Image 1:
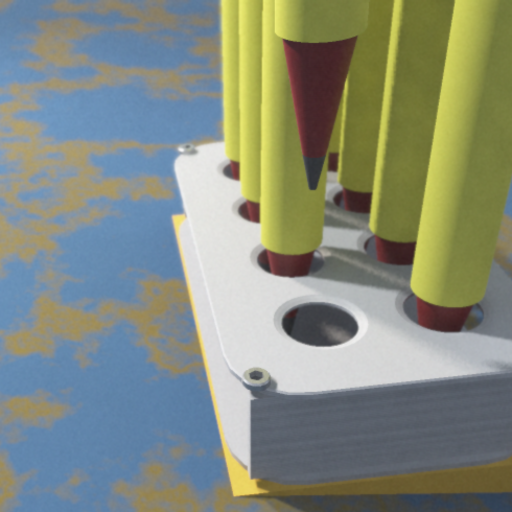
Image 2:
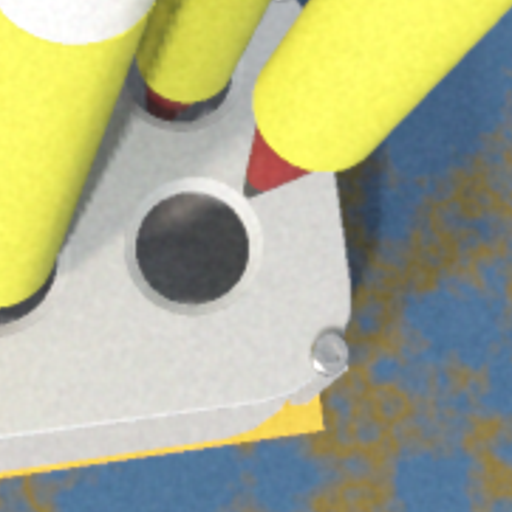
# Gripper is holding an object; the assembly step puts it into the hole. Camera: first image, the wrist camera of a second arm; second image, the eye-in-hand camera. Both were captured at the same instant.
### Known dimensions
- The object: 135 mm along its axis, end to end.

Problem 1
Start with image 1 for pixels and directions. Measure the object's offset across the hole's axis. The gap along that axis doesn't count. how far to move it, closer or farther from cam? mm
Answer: farther, 1 mm
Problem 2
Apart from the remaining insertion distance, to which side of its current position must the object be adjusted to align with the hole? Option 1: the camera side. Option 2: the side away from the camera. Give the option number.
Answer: 2
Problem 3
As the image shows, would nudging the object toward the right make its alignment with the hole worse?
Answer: No
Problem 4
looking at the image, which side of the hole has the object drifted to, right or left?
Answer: left
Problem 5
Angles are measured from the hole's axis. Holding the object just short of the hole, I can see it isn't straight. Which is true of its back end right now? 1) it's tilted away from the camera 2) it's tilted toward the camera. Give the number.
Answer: 2
